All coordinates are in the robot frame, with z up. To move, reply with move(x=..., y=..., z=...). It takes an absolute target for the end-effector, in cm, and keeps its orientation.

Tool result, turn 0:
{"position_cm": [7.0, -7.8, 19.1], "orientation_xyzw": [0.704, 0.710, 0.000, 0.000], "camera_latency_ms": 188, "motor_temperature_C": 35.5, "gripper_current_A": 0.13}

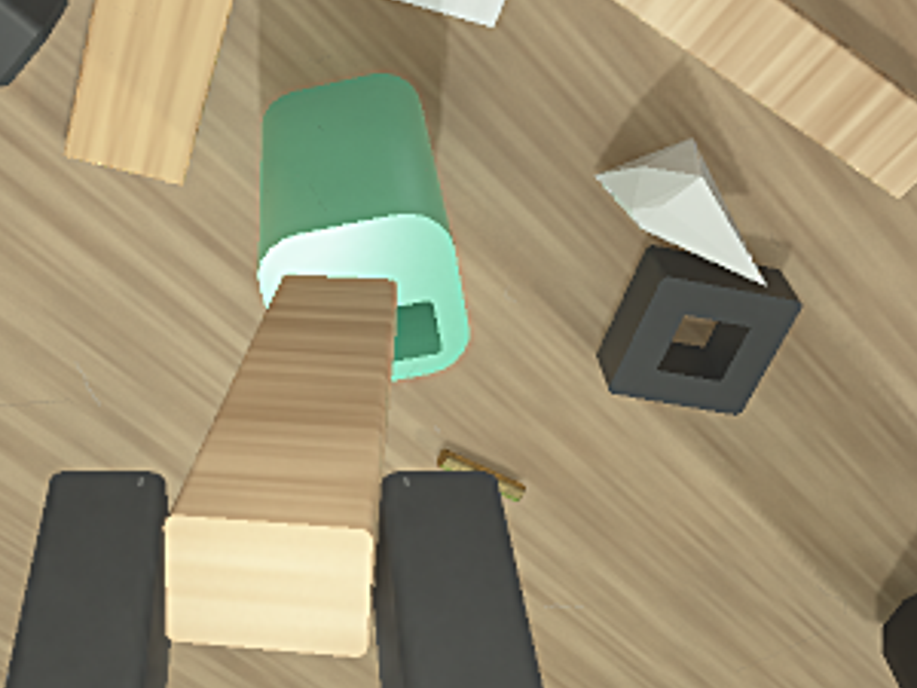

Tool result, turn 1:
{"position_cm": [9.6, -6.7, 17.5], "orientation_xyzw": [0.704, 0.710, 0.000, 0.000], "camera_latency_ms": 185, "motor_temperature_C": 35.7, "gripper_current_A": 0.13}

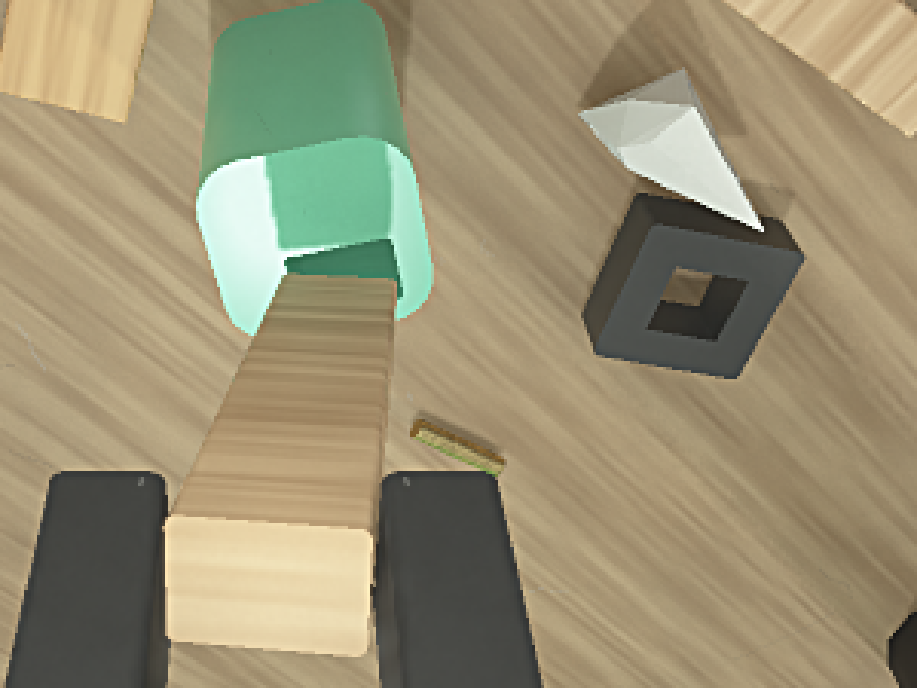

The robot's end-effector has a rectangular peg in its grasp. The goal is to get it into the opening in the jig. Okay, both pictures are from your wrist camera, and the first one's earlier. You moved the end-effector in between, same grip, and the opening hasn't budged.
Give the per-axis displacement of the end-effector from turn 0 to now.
[2.6, 1.1, -1.6]
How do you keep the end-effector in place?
move(x=9.6, y=-6.7, z=17.5)
